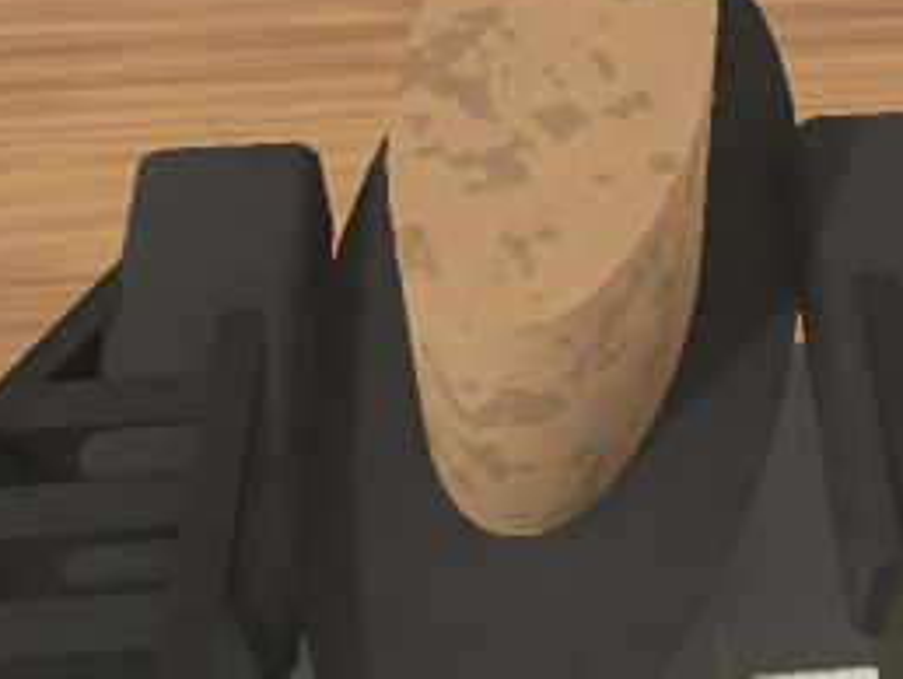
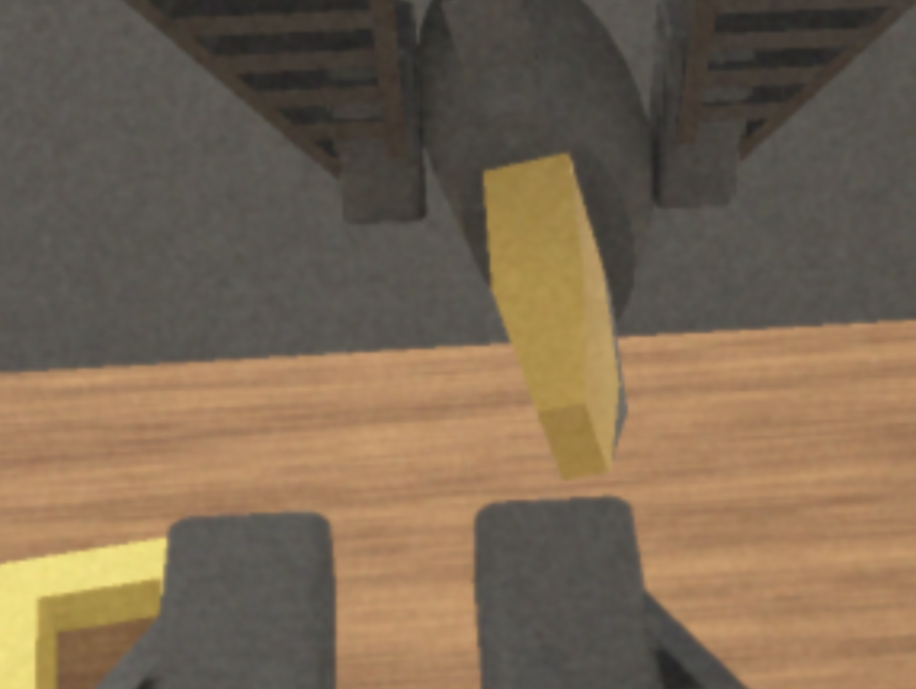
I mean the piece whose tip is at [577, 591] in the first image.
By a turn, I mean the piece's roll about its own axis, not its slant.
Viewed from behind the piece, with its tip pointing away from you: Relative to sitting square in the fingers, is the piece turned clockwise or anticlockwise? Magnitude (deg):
13° clockwise
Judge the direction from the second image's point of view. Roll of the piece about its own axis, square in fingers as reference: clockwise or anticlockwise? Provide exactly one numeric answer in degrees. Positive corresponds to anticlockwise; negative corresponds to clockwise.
13
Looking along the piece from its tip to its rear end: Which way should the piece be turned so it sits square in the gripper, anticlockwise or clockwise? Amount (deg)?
13° clockwise
